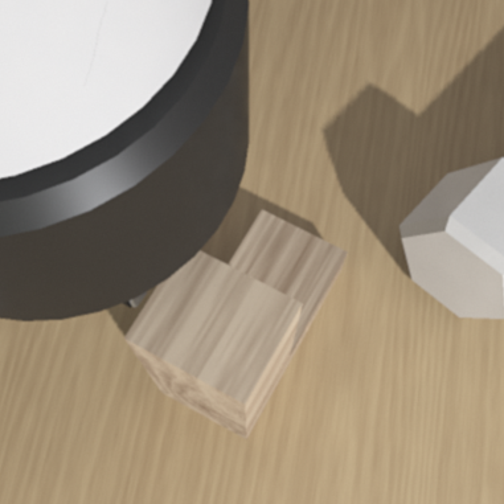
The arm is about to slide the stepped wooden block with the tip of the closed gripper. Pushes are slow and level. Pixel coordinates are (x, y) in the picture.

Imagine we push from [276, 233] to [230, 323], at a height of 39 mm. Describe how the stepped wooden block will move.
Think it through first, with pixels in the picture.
In the picture, it goes mostly down.
The center of mass is at [235, 336]. Projected to the push's height, it's at [234, 321].
The push's line passes through the center of mass.
Pushing down, through the center of mass, slides it with almost no turn.
Answer: It slides along with almost no turn.
